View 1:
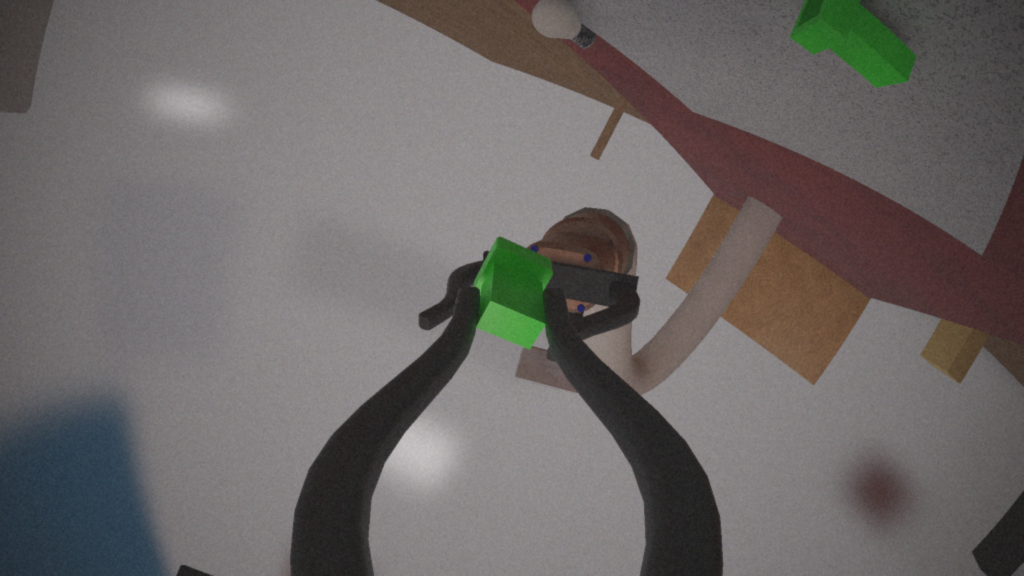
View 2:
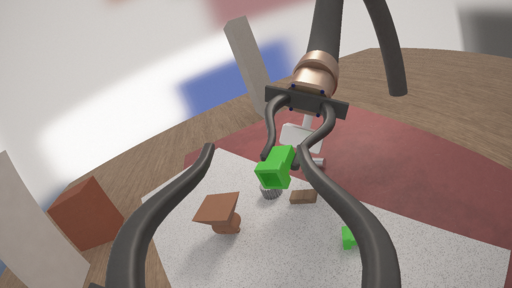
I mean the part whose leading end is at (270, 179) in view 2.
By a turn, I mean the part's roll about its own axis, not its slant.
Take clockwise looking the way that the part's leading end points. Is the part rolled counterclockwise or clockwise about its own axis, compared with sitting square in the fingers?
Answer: clockwise

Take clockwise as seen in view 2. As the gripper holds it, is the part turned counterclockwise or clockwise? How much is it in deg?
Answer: 25° counterclockwise

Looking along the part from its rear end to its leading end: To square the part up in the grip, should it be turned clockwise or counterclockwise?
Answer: counterclockwise

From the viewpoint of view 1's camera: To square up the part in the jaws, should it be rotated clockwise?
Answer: no
